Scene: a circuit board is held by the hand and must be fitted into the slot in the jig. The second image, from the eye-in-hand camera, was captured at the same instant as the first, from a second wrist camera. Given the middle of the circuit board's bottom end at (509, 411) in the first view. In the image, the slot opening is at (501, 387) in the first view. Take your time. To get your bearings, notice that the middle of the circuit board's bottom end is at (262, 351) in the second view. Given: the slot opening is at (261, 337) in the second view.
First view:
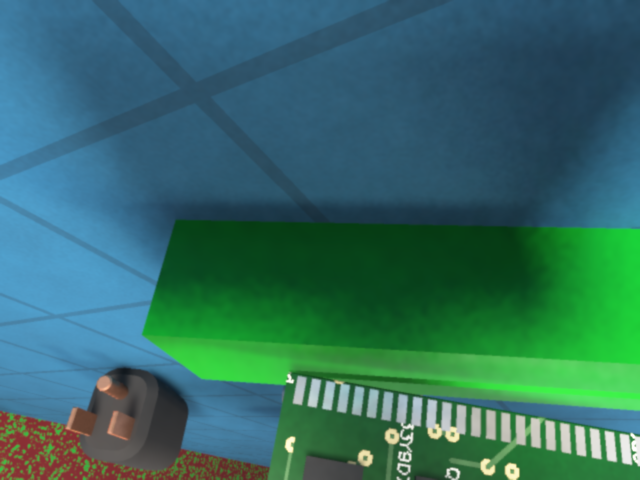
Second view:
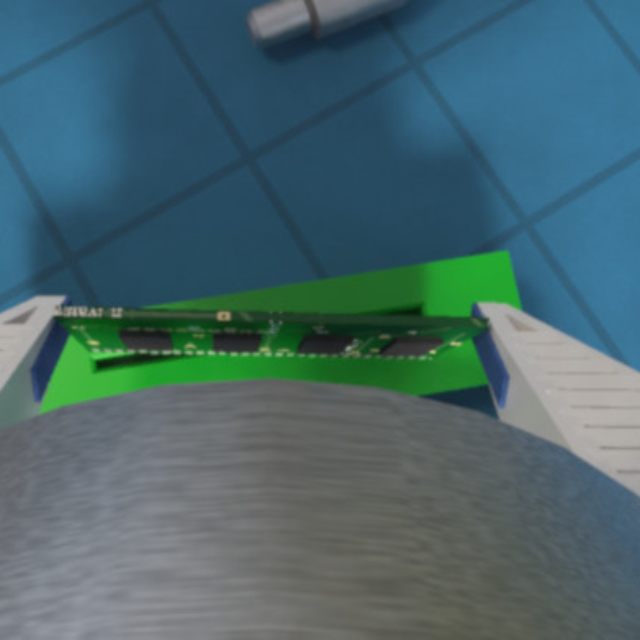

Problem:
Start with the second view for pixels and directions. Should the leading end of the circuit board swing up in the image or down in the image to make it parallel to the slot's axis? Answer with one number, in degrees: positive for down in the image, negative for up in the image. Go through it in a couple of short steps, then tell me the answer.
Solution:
Leading end at (262, 351)
30 mm back along its center line: (275, 320)
If it were straight, that would be at (261, 332)
The difference has a component of 12.2 px up in the image
At about 6.98 px/mm, that's 12.2 / 6.98 = 1.7 mm
Its back end leans asin(1.7 / 30) = 3° that way, so its leading end points down in the image
So: -3
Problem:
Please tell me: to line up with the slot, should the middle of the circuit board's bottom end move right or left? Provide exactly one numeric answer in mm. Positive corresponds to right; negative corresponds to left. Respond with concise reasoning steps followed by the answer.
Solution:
Leading end at (262, 351), slot at (261, 337)
Gap along the axis ≈ 4.0 mm
Pushed straight in, it lands at (263, 353)
Its miss has a component of 2.0 px right
Scale that way ≈ 5.38 px/mm
Offset = 2.0 / 5.38 = 0.4 mm
So: -0.4
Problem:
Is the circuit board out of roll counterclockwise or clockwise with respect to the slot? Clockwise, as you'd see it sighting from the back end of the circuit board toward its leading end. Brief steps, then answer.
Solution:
Across its leading end, its midline runs from (95, 347) to (424, 354)
Matched to the slot, that would run from (95, 377) to (421, 327)
So it's rolled about 10° clockwise
So: clockwise
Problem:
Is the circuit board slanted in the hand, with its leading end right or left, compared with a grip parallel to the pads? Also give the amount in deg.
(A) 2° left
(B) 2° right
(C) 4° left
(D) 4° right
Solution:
C
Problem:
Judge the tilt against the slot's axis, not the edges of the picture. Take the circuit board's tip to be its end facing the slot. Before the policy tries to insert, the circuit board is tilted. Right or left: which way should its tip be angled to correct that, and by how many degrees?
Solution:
Right, 4 degrees
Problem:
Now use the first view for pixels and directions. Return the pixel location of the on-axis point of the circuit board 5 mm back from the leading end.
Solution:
(509, 451)
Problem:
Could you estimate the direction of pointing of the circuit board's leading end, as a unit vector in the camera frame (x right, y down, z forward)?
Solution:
[0.16, -0.88, 0.44]
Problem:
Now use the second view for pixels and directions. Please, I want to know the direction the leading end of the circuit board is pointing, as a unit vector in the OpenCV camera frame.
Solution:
[-0.09, 0.28, 0.95]
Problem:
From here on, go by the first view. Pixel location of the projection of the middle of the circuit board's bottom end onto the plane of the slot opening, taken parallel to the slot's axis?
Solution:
(506, 382)
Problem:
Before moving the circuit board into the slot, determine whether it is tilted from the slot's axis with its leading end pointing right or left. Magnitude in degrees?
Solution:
right, 5°
